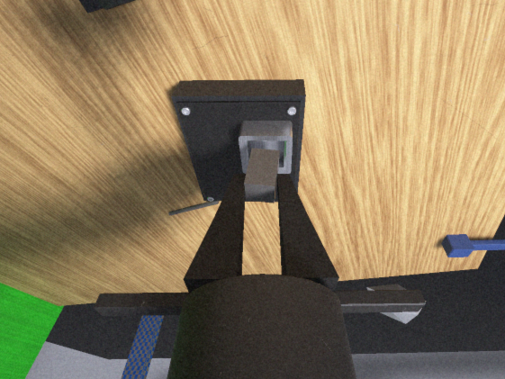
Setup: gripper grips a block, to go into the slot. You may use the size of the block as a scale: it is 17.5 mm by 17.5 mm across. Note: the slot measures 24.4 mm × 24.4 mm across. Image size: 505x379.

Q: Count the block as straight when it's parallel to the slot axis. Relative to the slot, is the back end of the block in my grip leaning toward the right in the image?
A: No
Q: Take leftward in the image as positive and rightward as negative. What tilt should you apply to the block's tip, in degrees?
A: 5°
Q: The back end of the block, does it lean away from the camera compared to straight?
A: Yes
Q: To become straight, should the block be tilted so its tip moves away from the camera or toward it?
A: It should be tilted so its tip moves away from the camera.
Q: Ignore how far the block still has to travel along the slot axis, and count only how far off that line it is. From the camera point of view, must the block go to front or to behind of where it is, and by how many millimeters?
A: To behind, 4.7 mm
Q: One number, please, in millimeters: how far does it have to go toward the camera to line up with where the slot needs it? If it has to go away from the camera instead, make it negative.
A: -4.7 mm
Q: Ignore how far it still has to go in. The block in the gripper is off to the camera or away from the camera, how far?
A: To the camera, 4.7 mm.
